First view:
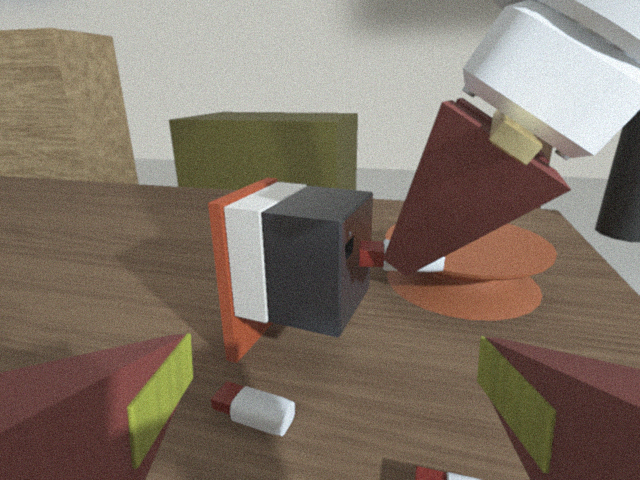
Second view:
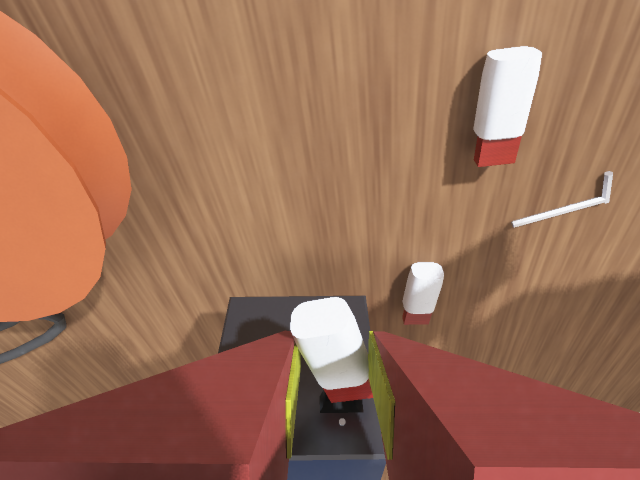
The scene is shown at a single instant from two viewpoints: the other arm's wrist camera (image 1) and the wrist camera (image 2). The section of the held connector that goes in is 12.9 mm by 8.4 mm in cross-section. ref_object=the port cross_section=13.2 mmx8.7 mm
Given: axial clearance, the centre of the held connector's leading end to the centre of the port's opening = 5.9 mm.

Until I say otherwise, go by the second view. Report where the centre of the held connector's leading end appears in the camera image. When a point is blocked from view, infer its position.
(352, 387)
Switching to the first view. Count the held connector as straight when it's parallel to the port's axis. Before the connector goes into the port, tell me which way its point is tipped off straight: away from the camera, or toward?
Toward
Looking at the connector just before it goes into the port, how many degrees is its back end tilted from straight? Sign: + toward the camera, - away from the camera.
-14°
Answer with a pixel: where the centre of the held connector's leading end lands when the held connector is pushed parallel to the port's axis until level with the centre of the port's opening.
(347, 252)
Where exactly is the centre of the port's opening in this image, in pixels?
(349, 248)
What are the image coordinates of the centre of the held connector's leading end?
(359, 254)
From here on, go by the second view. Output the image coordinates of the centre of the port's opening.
(340, 398)
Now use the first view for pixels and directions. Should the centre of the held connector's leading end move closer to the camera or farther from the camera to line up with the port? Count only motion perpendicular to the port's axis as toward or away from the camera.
Farther
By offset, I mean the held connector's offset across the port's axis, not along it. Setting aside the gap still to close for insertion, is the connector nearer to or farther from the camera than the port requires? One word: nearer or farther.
nearer
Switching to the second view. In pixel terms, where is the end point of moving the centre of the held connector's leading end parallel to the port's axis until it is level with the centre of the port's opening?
(351, 396)
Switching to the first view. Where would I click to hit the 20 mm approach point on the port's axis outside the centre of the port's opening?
(391, 254)
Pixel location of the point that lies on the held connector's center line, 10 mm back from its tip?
(381, 254)
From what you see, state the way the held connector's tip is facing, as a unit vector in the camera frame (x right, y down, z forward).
[-0.99, -0.03, 0.11]
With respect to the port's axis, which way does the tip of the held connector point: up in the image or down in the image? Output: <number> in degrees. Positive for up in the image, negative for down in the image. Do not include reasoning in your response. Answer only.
-7
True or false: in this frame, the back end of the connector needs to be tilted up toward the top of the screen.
False
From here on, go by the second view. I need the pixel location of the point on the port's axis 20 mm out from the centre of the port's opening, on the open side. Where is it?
(343, 364)
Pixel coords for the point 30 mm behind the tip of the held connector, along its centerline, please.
(326, 332)
